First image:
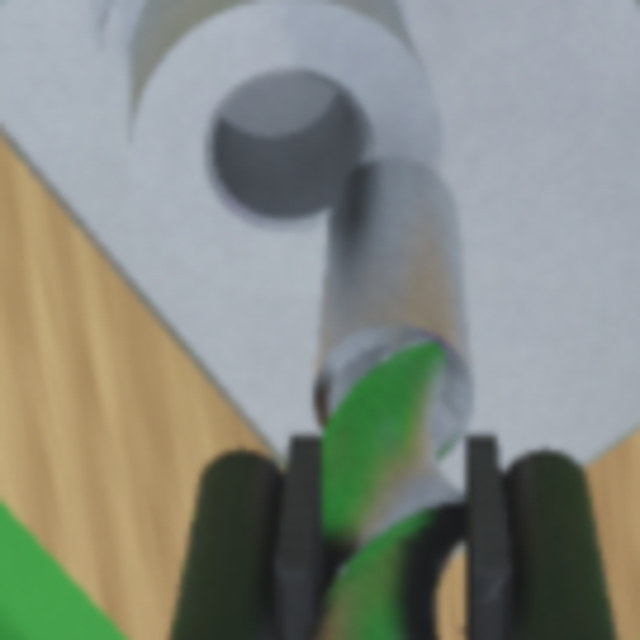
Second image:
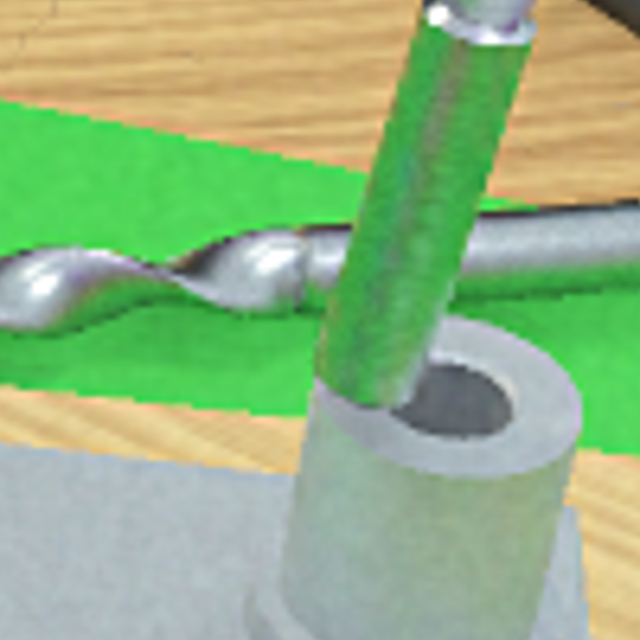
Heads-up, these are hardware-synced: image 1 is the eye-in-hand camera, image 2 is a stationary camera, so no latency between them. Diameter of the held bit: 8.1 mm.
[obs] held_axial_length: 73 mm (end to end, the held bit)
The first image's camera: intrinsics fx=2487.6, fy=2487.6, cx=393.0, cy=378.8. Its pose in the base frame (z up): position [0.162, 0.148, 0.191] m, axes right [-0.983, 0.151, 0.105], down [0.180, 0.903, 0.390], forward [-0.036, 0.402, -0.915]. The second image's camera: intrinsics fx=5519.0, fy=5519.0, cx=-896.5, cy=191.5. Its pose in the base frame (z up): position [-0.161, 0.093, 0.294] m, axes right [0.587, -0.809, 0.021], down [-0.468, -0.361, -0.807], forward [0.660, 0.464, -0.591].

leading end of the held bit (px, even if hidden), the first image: [393, 216]
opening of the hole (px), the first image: [289, 151]
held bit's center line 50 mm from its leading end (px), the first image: [393, 547]
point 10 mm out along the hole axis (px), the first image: [300, 203]
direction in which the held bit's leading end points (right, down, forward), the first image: [0.00, -0.35, 0.94]
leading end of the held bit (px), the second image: [363, 382]
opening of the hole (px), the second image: [448, 394]
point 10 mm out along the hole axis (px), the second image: [471, 286]
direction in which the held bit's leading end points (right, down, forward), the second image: [-0.13, 0.82, 0.55]
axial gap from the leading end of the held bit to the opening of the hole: 2 mm
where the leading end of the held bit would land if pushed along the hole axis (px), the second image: [358, 408]
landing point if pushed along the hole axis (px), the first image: [389, 203]
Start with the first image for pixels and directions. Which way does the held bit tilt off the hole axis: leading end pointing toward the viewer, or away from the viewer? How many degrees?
away, 4.1 degrees
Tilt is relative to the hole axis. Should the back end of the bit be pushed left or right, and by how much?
Right, 5.2°
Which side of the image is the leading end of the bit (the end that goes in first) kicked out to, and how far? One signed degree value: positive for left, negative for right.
-5.2°
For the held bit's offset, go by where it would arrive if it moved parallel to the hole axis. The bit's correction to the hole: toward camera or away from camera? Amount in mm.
Toward camera, 5 mm.
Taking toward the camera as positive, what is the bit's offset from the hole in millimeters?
-5 mm
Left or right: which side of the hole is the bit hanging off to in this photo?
right
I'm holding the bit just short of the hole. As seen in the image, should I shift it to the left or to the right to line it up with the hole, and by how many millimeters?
To the left, 5 mm
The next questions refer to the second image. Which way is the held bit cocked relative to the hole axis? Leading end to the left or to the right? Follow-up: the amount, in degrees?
left, 5.1 degrees
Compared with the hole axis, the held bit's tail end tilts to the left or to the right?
right
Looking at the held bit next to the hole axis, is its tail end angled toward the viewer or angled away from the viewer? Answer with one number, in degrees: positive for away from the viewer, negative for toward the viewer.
4.1
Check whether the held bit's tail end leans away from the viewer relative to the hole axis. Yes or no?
yes
